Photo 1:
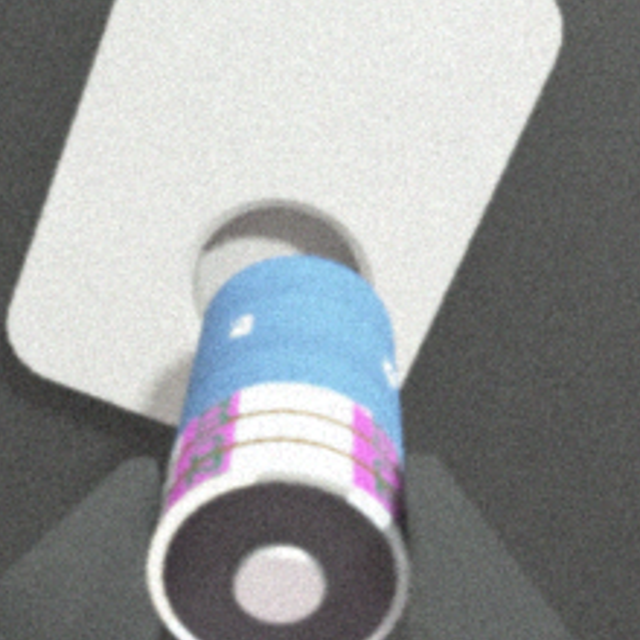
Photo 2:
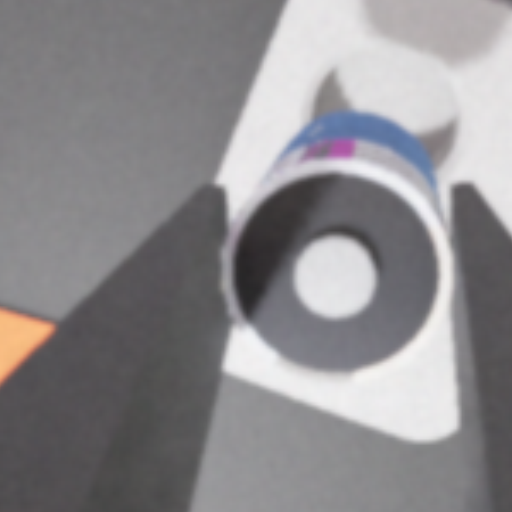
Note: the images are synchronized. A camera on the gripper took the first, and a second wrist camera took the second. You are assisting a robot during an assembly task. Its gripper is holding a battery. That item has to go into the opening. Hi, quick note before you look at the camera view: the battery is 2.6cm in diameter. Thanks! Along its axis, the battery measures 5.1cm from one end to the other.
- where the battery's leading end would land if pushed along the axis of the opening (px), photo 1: (305, 274)
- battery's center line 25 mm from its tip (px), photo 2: (346, 227)
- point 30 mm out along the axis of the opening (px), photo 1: (264, 362)
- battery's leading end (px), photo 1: (297, 343)
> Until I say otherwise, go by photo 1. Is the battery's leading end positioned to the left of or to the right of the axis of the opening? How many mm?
4.0 mm right
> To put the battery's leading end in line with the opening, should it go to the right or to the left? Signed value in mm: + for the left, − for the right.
+4.0
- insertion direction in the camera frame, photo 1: [0.00, -0.36, 0.93]
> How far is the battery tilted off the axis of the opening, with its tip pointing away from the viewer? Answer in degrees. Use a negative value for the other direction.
-8
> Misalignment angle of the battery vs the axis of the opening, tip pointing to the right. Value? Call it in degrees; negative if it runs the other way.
-1
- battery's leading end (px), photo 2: (354, 193)
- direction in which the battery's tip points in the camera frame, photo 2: [0.00, -0.10, 1.00]
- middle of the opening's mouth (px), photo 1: (276, 294)
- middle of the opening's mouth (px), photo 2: (385, 121)
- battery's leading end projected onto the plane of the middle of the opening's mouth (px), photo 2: (360, 139)
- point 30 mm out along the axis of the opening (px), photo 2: (383, 170)
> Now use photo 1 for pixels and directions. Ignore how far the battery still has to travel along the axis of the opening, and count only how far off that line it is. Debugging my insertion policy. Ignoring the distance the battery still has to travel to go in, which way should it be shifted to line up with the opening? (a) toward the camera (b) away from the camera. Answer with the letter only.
b
